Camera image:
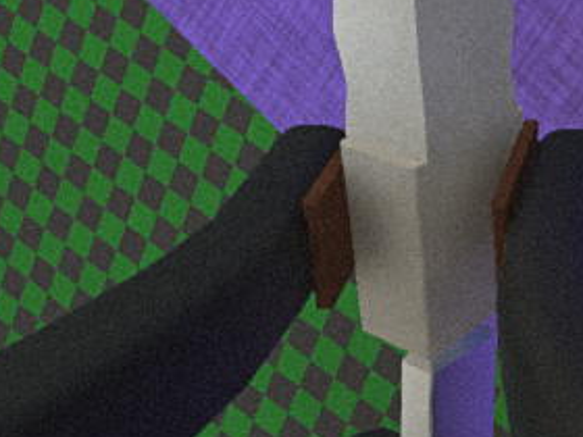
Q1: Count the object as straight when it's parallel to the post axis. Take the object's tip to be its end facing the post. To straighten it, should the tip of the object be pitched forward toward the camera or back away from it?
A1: The tip should be pitched forward toward the camera.
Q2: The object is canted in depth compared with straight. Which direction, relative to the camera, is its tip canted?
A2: Away from the camera
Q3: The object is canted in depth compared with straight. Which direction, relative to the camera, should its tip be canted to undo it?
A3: Toward the camera
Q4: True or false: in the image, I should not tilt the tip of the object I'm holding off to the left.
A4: False
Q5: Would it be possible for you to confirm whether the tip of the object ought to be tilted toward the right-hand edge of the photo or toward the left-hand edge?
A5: It ought to be tilted toward the left-hand edge.
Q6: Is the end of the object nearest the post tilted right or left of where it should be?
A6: right
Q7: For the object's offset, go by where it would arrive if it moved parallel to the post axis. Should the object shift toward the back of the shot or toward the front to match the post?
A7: Toward the back
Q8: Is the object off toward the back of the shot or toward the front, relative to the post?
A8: Toward the front
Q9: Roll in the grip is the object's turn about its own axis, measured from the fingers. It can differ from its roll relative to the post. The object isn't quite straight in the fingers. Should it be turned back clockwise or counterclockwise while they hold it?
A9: It should be turned back counterclockwise, 31 degrees.
